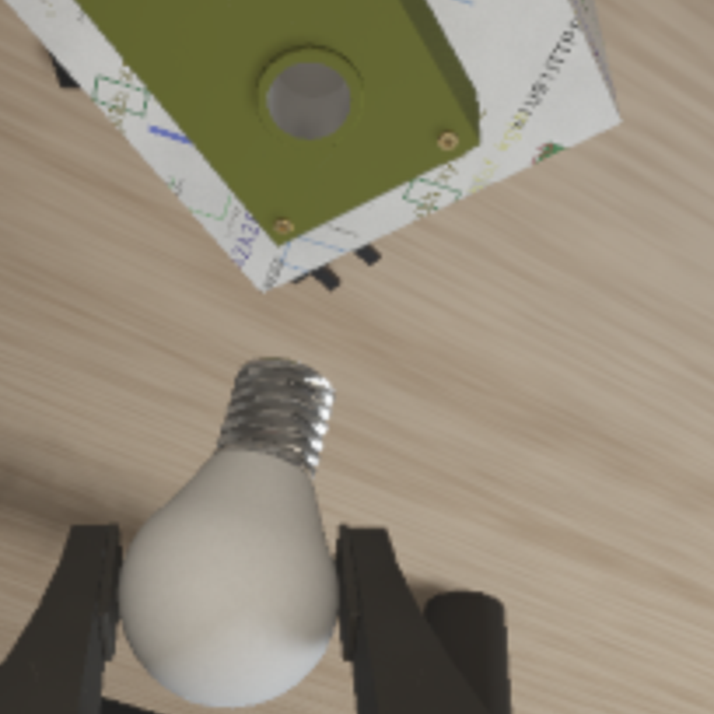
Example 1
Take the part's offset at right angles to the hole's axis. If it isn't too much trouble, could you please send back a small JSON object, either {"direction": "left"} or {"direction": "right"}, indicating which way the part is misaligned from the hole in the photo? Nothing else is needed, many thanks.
{"direction": "right"}
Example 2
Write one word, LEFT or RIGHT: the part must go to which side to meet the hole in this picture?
LEFT
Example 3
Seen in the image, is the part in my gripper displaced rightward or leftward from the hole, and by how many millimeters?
Rightward, 2.0 mm
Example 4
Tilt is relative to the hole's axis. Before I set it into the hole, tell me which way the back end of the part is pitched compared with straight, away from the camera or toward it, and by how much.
Away from the camera by 15°
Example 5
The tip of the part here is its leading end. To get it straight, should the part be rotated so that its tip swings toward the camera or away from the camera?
Away from the camera
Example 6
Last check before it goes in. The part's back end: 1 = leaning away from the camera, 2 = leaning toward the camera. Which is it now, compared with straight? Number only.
1
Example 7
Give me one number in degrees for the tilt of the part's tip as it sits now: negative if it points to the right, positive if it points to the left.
-8°
